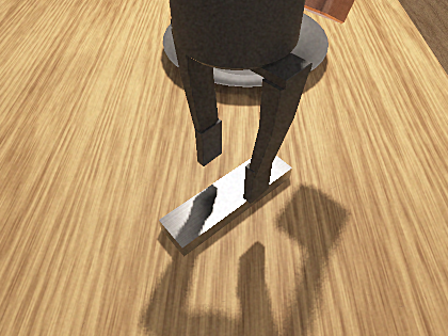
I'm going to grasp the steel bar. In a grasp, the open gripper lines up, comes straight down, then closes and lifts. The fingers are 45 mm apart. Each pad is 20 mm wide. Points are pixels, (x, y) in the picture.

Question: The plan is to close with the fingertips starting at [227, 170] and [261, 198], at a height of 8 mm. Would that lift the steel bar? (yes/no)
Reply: yes
